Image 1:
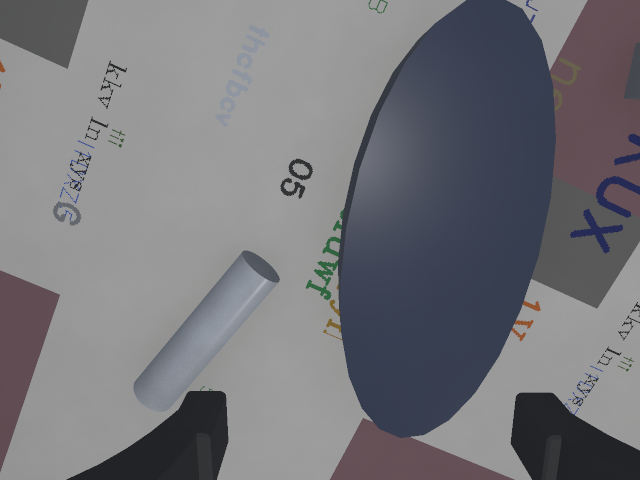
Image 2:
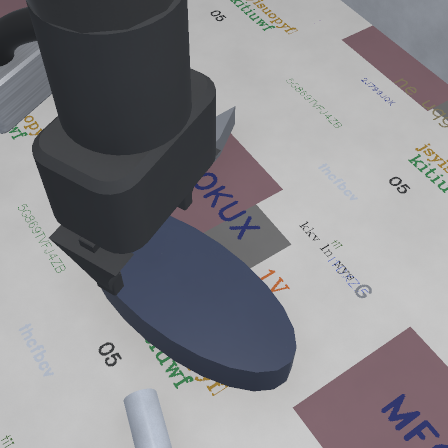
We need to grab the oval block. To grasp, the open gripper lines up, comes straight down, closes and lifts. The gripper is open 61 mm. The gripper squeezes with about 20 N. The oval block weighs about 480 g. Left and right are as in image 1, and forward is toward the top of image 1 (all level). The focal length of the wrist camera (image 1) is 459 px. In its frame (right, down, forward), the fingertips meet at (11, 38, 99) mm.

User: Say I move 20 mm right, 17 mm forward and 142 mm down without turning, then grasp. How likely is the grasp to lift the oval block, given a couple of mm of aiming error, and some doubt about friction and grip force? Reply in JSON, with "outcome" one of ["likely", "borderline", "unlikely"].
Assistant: {"outcome": "unlikely"}

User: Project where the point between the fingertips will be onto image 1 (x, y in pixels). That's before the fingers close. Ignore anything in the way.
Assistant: (382, 218)

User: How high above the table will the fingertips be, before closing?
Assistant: 12 mm
